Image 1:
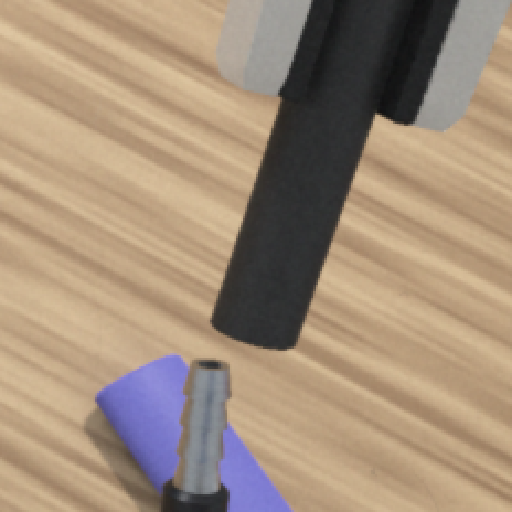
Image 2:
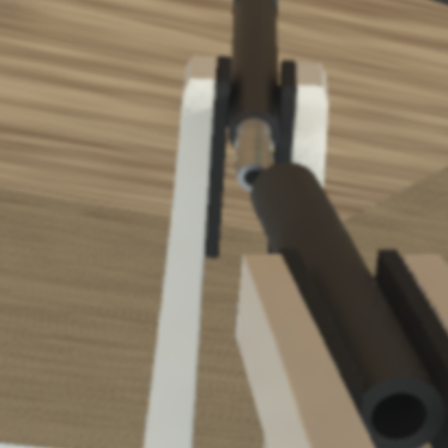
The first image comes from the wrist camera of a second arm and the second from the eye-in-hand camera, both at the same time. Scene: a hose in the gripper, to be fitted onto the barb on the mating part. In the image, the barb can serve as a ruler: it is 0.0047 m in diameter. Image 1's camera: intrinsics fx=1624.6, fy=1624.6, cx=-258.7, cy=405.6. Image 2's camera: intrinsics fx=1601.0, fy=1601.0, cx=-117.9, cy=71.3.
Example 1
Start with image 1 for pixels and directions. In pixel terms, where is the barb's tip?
(210, 364)
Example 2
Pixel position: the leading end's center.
(251, 335)
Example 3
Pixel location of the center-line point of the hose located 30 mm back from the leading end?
(355, 23)
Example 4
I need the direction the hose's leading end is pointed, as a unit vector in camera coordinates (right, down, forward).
[-0.20, 0.92, 0.34]
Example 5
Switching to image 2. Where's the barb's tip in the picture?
(253, 177)
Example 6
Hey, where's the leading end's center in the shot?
(284, 192)
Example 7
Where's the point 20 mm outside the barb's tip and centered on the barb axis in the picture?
(252, 257)
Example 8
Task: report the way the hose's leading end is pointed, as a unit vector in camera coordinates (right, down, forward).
[0.01, -0.36, 0.93]
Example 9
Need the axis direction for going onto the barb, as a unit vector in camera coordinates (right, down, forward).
[0.21, -0.37, 0.90]
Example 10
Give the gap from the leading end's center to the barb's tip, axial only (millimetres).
3 mm
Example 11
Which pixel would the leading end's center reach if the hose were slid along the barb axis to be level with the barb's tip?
(284, 181)
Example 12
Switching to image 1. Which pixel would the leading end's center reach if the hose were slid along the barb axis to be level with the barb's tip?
(248, 365)
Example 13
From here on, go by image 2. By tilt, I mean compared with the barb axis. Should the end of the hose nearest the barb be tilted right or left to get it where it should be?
right
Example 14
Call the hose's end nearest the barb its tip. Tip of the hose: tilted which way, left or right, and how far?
12° to the left
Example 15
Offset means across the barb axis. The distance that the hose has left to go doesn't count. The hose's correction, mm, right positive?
-4 mm
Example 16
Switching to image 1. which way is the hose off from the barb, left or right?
right
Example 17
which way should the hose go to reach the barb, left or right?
left
